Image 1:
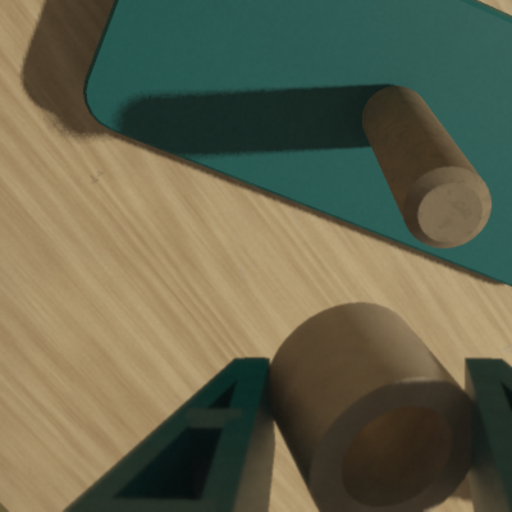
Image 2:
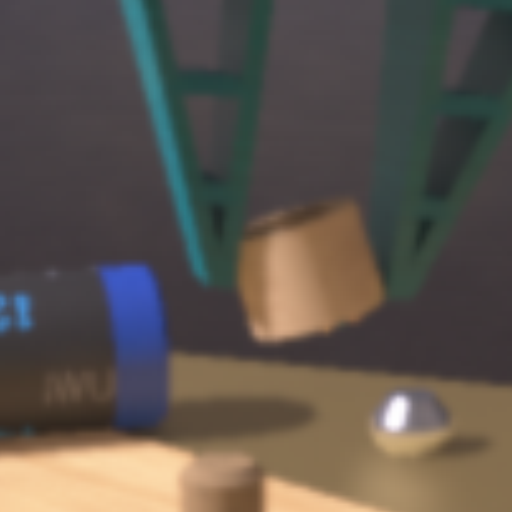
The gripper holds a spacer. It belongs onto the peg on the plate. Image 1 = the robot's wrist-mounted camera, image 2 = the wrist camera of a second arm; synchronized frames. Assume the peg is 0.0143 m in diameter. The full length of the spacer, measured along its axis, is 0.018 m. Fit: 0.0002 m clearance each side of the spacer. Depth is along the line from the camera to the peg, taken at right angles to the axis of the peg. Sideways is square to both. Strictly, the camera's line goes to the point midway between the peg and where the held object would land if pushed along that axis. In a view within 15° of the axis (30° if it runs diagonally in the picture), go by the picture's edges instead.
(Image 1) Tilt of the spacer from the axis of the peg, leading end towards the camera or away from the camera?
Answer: towards

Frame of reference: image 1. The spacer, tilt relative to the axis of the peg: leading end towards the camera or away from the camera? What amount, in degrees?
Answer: towards, 7 degrees
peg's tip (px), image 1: [450, 213]
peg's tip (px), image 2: [221, 462]

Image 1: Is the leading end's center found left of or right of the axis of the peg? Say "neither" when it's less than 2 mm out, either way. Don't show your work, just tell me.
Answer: left

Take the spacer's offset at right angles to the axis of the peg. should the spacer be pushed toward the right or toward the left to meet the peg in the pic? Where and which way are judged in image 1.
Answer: toward the right
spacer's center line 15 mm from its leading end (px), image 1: [388, 443]
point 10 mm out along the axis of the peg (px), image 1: [466, 241]
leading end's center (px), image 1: [342, 372]
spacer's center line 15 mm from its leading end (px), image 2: [293, 233]
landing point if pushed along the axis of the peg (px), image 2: [321, 432]
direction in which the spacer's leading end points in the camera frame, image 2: [0.32, 0.93, 0.16]

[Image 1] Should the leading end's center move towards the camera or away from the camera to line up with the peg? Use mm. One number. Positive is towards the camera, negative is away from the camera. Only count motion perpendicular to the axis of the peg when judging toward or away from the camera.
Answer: 7

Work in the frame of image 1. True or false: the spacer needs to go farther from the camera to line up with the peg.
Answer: False

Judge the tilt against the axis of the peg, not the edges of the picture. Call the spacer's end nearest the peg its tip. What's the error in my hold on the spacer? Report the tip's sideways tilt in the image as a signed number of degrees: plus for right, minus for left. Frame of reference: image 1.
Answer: -14°

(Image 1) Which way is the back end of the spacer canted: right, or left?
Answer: It's canted right.
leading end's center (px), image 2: [319, 316]
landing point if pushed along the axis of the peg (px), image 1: [327, 297]
